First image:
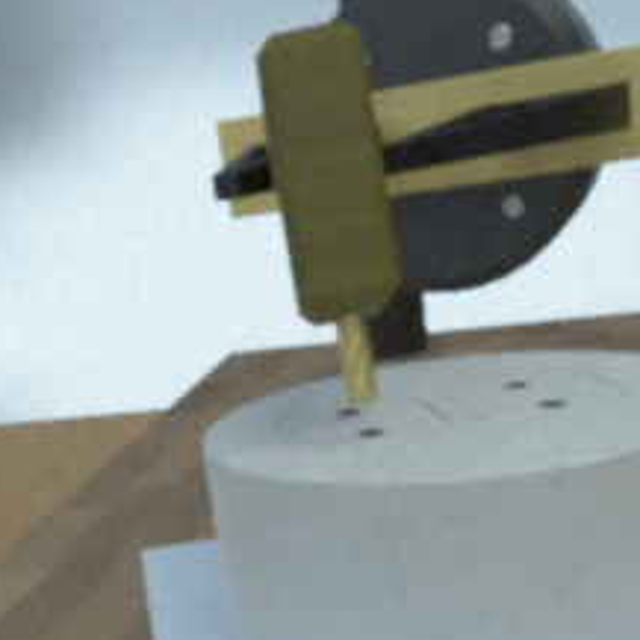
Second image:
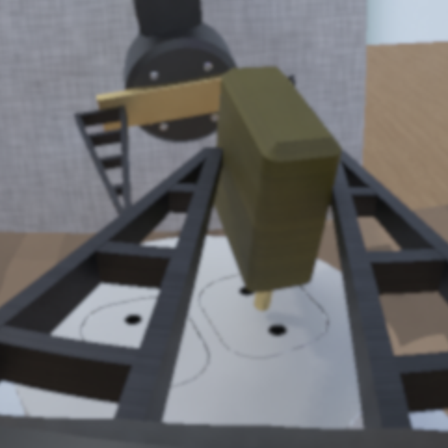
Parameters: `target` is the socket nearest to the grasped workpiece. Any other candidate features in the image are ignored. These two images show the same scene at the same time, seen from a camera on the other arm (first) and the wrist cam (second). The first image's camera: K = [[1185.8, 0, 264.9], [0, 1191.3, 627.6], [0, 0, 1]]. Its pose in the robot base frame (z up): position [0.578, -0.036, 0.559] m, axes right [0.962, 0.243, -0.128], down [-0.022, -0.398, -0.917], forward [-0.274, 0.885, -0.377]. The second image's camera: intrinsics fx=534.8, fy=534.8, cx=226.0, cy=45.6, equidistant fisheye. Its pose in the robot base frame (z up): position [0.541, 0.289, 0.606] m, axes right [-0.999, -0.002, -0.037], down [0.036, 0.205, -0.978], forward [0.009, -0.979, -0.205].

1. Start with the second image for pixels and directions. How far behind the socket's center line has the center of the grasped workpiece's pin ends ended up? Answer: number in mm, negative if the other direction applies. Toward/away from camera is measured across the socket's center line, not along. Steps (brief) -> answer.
The second image: tip at (251, 280), socket at (261, 309)
The first image: tip at (362, 402), socket at (359, 422)
Let g be the gap along the axis, d the offset away from the second image's camera, and s the offset to the right in the second image
s ≈ -2.6 mm
In the second image it looks 8.2 mm out along the axis: 0.76 g + 0.64 d + 0.01 s = 8.2
In the first image it looks 3.4 mm out along the axis: 0.97 g - 0.22 d + 0.05 s = 3.4
Solving: g = 5.2 mm, d = 6.7 mm
Final answer: 6.7
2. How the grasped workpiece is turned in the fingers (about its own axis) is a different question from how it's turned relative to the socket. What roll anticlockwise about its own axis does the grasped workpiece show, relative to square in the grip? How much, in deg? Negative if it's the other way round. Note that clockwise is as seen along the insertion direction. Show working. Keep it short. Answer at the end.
Across its tip, its midline runs from (244, 281) to (258, 279)
Square in the fingers, that would run from (244, 280) to (259, 281)
So it's rolled about 19° anticlockwise
Final answer: 19
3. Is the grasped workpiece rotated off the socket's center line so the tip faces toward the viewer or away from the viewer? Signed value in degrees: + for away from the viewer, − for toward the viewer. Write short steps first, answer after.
If it were straight, the grasped workpiece would be seen about 53° from end-on
It's seen about 43° from end-on
Its rear end leans 53 - 43 = 10° toward the viewer, so its tip points away from the viewer
Final answer: 10
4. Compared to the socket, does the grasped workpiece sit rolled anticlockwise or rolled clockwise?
Clockwise
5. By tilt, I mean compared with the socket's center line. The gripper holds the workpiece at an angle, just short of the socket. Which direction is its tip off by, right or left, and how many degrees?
Left, 7 degrees
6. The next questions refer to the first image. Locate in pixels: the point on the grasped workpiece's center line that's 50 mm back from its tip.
(312, 104)
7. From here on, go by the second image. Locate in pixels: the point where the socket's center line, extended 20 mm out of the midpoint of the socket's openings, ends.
(261, 250)
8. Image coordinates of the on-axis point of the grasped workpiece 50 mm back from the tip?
(273, 127)
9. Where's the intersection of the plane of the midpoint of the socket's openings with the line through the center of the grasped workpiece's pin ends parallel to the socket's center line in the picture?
(251, 294)
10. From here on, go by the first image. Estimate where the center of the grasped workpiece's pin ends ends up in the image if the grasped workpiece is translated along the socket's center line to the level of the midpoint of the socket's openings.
(365, 431)
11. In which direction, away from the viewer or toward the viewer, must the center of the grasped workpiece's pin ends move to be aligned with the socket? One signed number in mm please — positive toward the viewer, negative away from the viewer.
-7.1
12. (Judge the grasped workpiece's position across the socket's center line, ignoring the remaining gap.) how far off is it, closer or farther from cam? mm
closer, 7.1 mm
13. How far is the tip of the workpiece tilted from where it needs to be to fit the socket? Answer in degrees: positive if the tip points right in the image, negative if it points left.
+4°
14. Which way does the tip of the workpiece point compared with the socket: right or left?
Right
